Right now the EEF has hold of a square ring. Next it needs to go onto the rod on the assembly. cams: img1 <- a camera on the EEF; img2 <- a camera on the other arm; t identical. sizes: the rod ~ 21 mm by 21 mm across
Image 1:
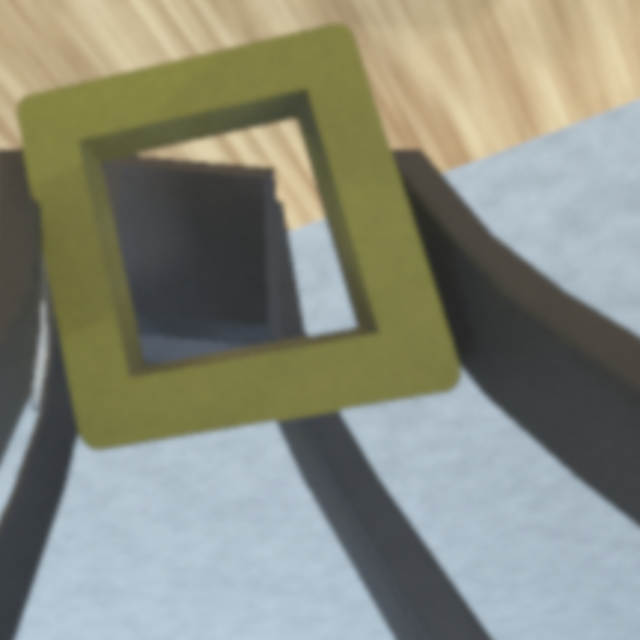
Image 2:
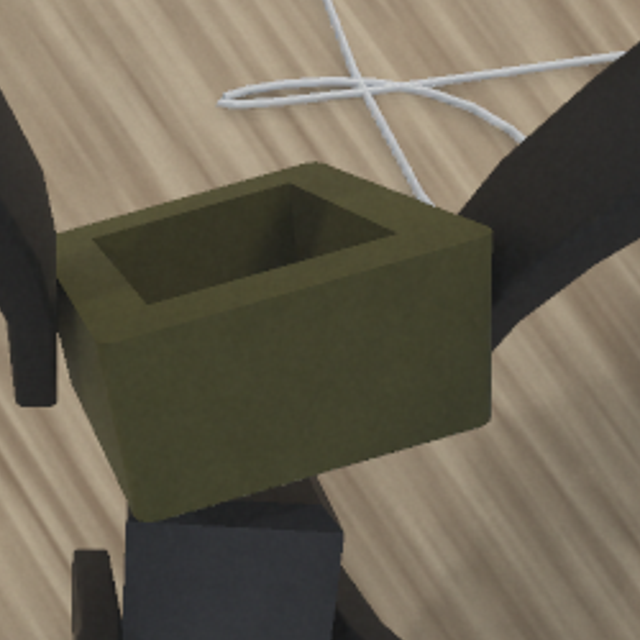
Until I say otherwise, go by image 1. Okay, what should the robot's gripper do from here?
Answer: Tilt the square ring's rear end 13° right and 9° up in the image, pivoting on its leading end. Turn it 15° clockwise, as seen from its rear end. Shift the square ring 1.5 mm left and 1.6 mm up in the image. Then guide it straight on.

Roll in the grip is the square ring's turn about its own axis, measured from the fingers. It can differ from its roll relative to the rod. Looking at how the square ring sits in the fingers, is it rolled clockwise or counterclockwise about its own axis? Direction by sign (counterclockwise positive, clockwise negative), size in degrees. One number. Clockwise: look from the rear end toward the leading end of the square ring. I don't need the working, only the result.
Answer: 11

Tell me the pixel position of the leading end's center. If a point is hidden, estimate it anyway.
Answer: (222, 240)

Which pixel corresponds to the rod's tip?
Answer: (191, 242)

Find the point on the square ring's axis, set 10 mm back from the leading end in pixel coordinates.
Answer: (220, 235)

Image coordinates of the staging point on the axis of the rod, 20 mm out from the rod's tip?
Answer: (229, 198)

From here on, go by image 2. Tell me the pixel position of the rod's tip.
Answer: (225, 467)

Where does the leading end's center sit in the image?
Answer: (249, 397)

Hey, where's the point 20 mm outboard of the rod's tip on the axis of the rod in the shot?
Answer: (240, 284)

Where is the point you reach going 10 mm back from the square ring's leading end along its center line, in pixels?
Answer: (237, 309)

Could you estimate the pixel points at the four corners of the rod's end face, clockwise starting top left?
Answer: (146, 436), (293, 443), (321, 504), (147, 495)

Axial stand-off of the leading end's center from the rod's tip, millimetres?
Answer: 8.5 mm

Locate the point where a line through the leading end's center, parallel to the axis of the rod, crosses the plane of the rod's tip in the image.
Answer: (242, 473)

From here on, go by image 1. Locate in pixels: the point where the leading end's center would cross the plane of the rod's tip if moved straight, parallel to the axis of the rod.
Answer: (206, 256)
